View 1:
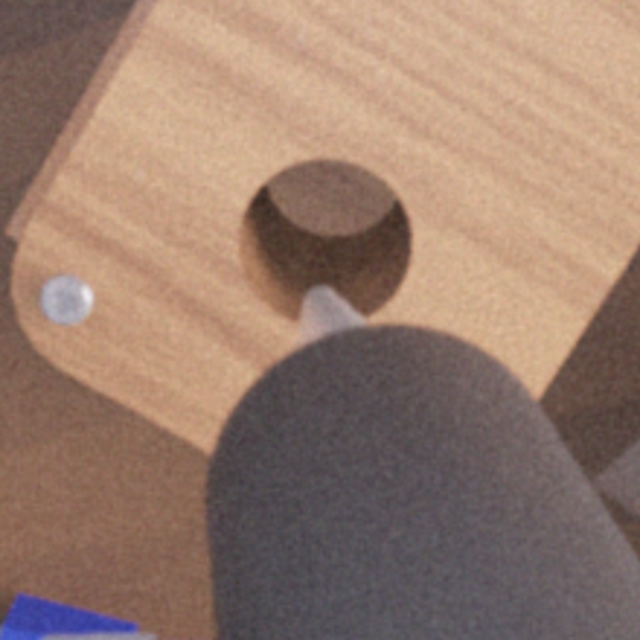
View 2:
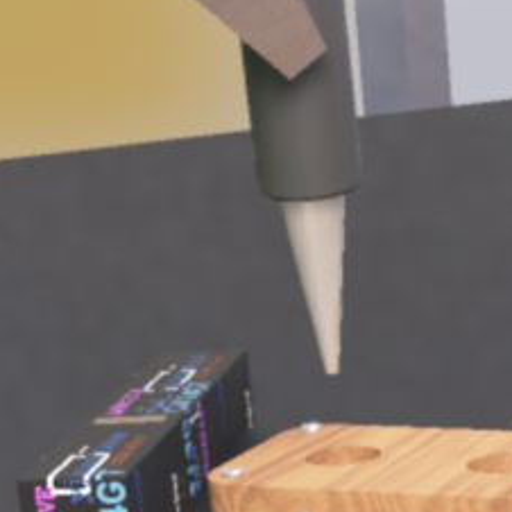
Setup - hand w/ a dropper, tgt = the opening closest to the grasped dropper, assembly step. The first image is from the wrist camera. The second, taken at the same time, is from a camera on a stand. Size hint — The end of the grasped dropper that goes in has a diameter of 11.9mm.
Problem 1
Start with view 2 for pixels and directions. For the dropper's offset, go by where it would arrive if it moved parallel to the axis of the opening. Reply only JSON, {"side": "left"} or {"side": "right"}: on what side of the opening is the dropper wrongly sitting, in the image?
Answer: {"side": "left"}
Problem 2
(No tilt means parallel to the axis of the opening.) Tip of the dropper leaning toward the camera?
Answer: No
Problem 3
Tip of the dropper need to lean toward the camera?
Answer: Yes
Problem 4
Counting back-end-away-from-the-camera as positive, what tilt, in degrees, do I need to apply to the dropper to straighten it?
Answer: 7 degrees
